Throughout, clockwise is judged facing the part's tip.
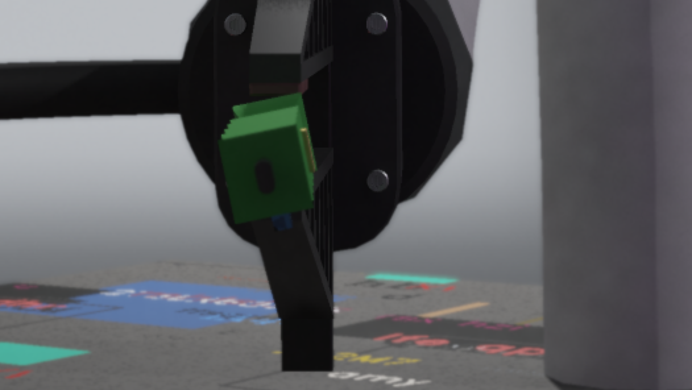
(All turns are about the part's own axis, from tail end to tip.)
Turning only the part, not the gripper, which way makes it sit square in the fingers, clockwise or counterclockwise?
Clockwise
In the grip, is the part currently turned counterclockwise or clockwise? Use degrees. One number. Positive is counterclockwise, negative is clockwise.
11.4
